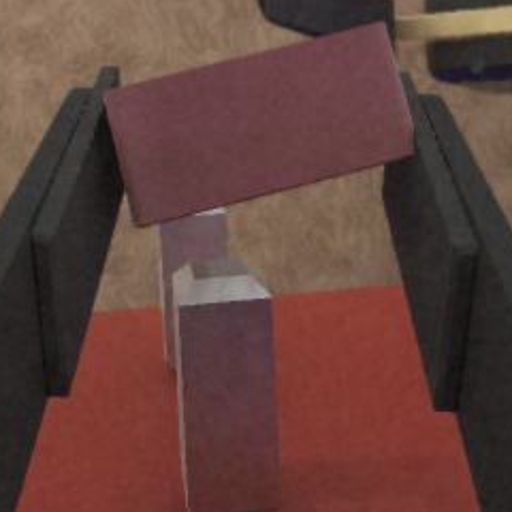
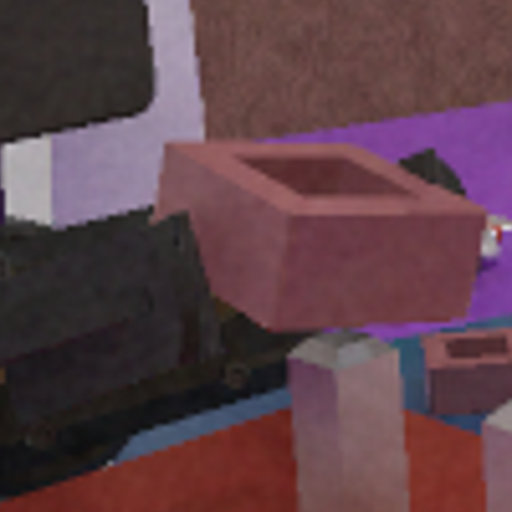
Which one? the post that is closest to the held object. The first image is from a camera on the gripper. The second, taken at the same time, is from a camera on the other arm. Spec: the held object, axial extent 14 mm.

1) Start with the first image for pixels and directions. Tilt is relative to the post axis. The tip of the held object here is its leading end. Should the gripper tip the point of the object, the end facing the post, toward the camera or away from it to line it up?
Away from it
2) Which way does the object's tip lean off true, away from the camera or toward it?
Toward
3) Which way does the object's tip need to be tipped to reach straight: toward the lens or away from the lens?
Away from the lens, by 8°.
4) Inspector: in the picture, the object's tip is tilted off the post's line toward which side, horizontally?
Right
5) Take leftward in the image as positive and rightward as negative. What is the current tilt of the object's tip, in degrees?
-12°
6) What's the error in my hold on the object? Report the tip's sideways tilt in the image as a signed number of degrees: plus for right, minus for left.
12°
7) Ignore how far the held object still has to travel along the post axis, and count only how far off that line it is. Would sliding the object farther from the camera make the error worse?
Yes
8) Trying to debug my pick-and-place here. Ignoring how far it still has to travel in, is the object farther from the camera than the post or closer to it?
Farther
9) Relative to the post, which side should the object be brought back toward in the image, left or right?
Left
